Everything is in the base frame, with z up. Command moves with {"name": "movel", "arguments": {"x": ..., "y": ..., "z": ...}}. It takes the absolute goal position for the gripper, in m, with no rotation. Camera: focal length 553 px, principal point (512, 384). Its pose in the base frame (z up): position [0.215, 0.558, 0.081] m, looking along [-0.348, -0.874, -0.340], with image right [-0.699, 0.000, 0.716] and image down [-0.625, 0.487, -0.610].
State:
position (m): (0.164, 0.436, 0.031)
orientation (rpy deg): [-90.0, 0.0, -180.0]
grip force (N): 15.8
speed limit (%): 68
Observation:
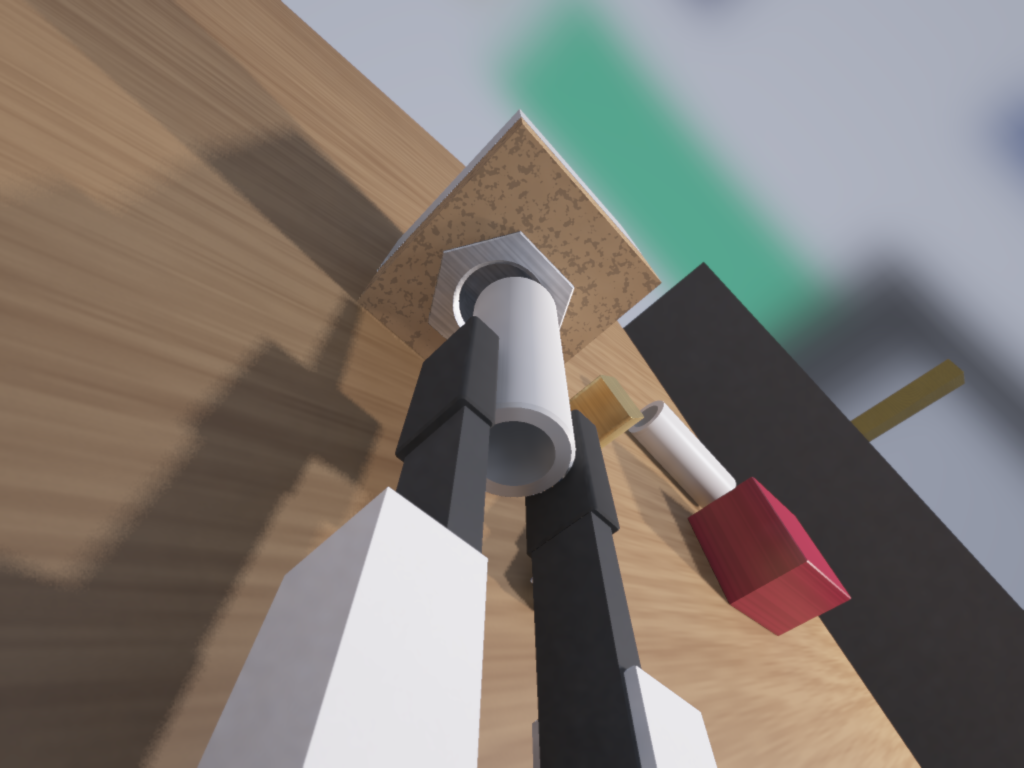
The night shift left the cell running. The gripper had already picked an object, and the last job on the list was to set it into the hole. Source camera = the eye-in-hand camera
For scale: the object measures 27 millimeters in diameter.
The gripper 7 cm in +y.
{"name": "movel", "arguments": {"x": 0.164, "y": 0.506, "z": 0.031}}
